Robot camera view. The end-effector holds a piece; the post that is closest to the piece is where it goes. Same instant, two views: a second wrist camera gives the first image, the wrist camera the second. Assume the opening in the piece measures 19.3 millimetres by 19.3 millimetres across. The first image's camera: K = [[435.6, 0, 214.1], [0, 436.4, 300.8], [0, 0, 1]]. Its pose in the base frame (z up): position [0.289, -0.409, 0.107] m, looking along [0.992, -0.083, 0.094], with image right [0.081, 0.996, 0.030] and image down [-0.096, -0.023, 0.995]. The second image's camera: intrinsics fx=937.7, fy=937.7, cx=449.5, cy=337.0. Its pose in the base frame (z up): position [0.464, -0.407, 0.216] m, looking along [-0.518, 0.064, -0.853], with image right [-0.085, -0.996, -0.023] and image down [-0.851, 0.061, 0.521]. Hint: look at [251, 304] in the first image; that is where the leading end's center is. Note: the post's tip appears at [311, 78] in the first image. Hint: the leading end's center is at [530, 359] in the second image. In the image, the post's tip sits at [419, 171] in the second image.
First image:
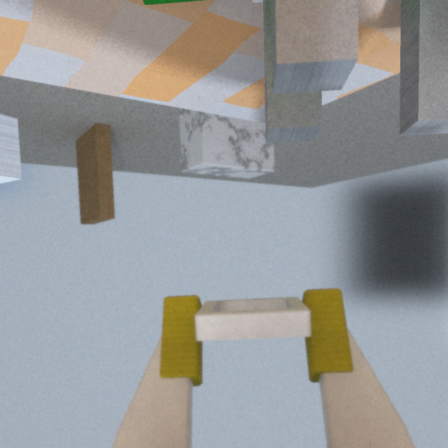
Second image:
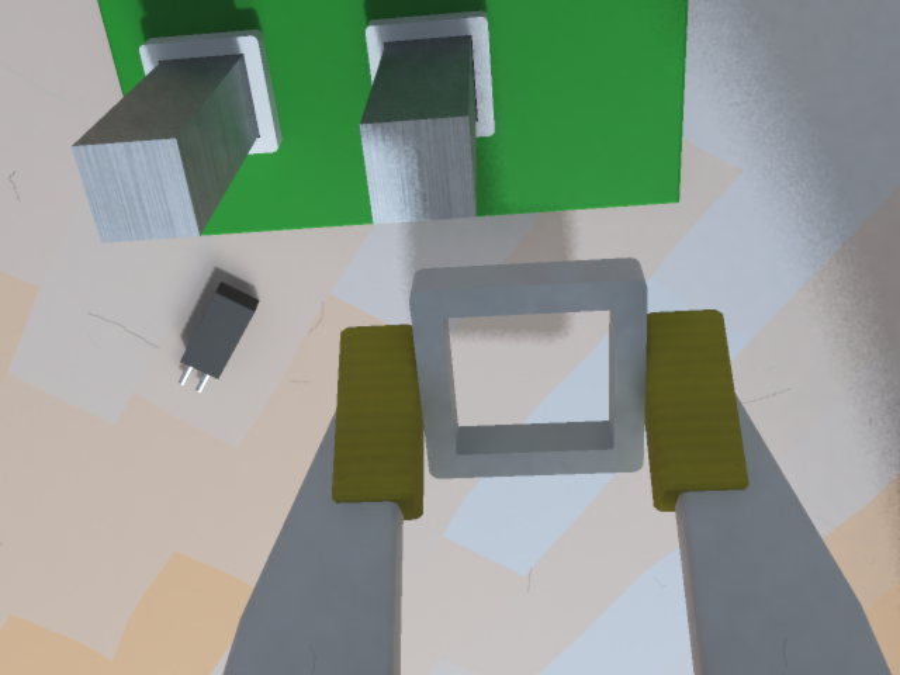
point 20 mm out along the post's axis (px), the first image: [312, 160]
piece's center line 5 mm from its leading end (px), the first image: [252, 323]
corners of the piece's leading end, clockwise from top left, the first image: [205, 300], [297, 296], [311, 309], [194, 315]
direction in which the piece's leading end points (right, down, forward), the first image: [-0.06, -0.99, -0.12]
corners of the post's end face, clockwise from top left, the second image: [359, 124], [468, 116], [476, 217], [373, 224]
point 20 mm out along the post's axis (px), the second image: [412, 219]
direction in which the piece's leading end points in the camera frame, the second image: [0.05, -0.50, 0.87]
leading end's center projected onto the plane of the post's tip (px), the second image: [514, 185]
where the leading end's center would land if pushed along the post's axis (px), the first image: [246, 76]
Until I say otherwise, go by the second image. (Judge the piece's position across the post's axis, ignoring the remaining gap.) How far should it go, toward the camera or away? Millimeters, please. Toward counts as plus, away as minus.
+2.1 mm
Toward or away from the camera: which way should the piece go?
Toward the camera
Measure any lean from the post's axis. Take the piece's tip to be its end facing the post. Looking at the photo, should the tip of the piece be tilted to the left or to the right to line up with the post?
To the left.
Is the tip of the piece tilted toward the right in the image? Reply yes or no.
yes
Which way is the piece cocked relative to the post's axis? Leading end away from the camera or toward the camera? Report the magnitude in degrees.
away, 1.4°
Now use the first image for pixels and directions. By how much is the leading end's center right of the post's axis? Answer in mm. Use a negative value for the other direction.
-15.9
